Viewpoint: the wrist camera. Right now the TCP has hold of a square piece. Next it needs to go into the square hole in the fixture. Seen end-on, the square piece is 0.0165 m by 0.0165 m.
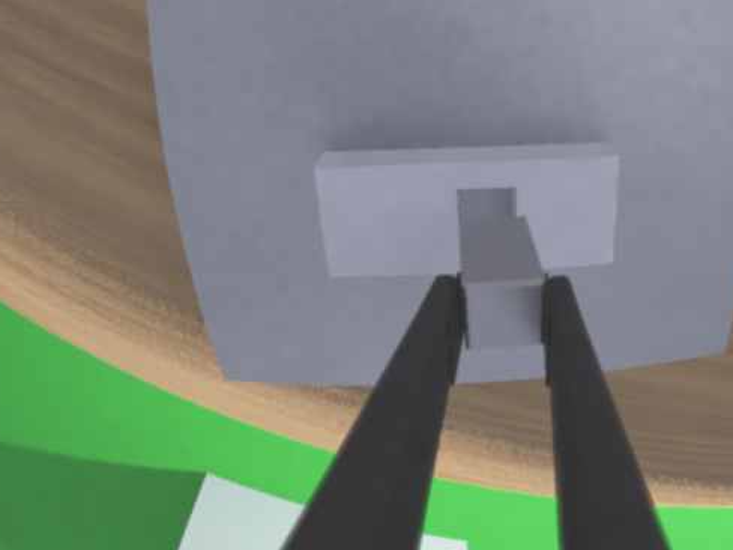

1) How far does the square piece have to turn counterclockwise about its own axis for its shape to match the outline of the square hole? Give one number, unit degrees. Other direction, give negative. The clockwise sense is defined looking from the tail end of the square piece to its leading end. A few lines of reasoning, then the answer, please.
Across its leading end, its midline runs from (463, 246) to (521, 244)
Matched to the square hole, that would run from (463, 246) to (521, 244)
So it's rolled about 0°
=> 0

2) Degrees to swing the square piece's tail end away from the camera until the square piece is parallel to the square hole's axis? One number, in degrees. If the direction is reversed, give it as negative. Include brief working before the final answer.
Leading end at (492, 245)
30 mm back along its center line: (503, 311)
If it were straight, that would be at (503, 311)
The difference has a component of 0.0 px away from the camera
At about 3.98 px/mm, that's 0.0 / 3.98 = 0.0 mm
Its tail end leans asin(0.0 / 30) = 0° that way
=> 0

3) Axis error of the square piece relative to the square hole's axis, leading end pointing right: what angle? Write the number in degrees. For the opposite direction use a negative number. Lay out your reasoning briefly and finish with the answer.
Leading end at (492, 245)
30 mm back along its center line: (503, 311)
If it were straight, that would be at (503, 311)
The difference has a component of 0.1 px right
At about 4.89 px/mm, that's 0.1 / 4.89 = 0.0 mm
Its tail end leans asin(0.0 / 30) = 0° that way
=> 0

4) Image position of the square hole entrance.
(487, 215)

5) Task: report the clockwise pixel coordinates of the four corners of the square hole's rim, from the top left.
(456, 189), (516, 187), (516, 240), (459, 243)

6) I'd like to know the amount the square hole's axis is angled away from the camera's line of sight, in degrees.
24°

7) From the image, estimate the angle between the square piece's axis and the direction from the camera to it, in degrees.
27°

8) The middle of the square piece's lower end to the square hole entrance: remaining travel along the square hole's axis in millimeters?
18.8 mm

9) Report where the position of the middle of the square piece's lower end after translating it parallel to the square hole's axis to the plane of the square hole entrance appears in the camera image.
(487, 215)

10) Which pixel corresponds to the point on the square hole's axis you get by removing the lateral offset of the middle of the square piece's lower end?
(492, 245)
